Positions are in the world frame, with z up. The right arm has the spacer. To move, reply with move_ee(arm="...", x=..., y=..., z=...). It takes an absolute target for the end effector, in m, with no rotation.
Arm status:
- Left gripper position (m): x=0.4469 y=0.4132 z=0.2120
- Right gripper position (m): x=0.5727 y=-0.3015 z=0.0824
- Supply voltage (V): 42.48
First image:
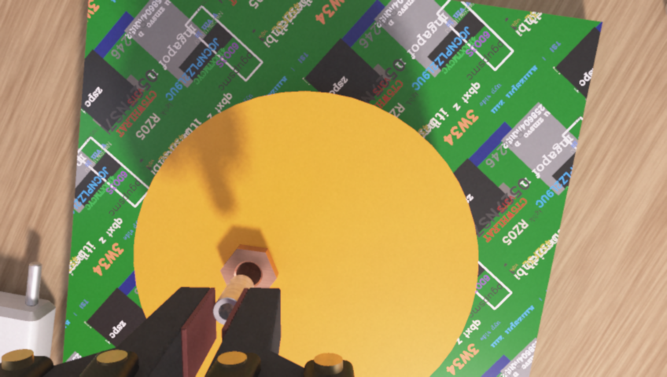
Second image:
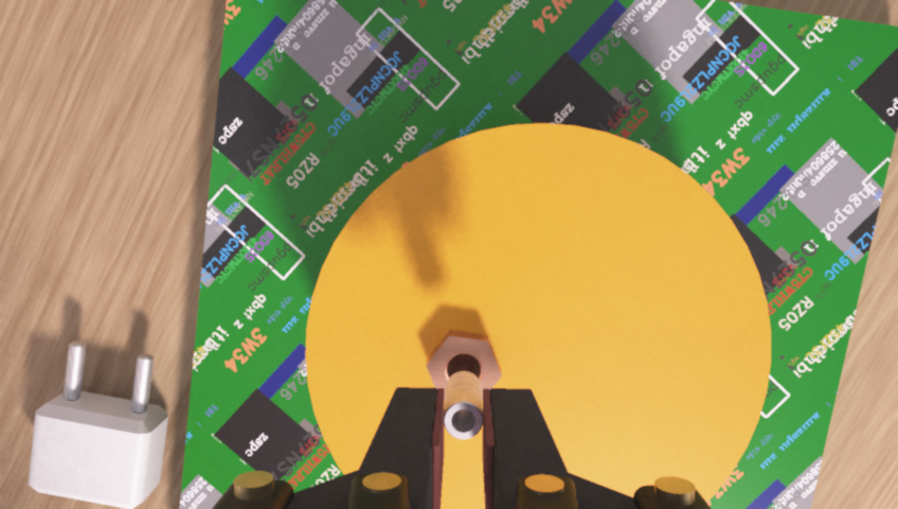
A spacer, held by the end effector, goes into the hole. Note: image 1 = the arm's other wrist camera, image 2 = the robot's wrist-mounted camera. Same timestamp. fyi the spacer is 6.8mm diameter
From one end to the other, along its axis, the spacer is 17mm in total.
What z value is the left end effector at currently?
0.2120
